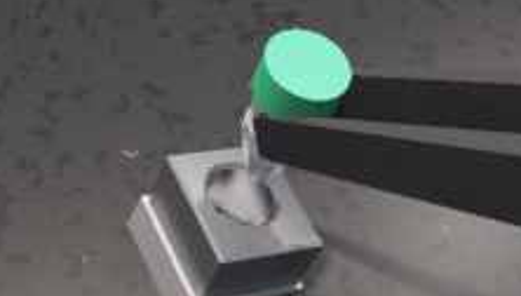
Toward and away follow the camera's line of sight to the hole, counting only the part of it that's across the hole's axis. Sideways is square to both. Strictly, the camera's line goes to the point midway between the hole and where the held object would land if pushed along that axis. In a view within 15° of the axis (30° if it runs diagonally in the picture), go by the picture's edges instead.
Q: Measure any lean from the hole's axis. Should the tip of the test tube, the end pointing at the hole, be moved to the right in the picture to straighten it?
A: No
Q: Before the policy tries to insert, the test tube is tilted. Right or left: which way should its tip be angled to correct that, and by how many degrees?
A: Left, 1.5 degrees
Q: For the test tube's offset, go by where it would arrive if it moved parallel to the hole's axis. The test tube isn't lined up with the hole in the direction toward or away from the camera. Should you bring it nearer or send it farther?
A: Nearer
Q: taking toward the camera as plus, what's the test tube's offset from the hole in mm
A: -3.6 mm
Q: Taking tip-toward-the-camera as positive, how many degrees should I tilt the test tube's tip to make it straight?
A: 6.1 degrees
